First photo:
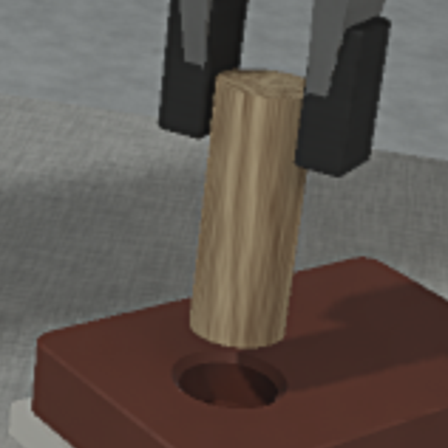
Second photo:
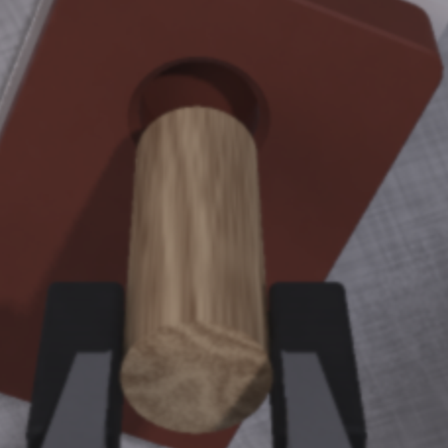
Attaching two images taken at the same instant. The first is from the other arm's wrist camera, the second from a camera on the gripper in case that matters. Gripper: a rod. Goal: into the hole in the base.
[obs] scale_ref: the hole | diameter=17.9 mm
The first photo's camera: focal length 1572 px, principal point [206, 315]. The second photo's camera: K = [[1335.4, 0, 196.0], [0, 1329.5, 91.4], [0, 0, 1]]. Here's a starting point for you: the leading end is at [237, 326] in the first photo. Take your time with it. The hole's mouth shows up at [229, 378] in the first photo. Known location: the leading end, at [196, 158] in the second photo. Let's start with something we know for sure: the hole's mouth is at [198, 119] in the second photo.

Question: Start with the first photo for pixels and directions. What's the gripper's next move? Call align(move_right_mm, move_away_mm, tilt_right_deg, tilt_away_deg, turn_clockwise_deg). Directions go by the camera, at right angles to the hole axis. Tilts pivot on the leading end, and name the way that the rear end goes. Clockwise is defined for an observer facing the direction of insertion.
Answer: align(0.0, 0.0, 1, -2, 0)
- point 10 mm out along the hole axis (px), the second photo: [196, 155]
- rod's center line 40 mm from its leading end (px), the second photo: [196, 350]
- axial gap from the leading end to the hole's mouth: 11 mm
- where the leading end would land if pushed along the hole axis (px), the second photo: [198, 119]
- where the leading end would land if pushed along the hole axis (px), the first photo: [229, 378]
